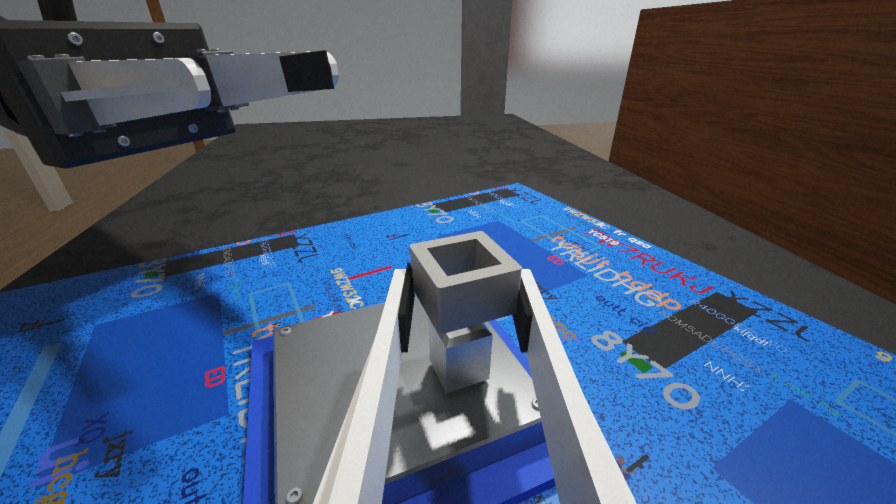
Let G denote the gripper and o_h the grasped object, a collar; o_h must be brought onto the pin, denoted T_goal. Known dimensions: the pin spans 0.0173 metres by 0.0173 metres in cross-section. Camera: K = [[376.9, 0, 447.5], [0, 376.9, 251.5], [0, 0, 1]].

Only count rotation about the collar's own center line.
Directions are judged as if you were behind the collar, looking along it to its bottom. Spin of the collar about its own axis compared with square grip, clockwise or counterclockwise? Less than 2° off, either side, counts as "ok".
Counterclockwise

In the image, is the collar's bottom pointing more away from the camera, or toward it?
Away
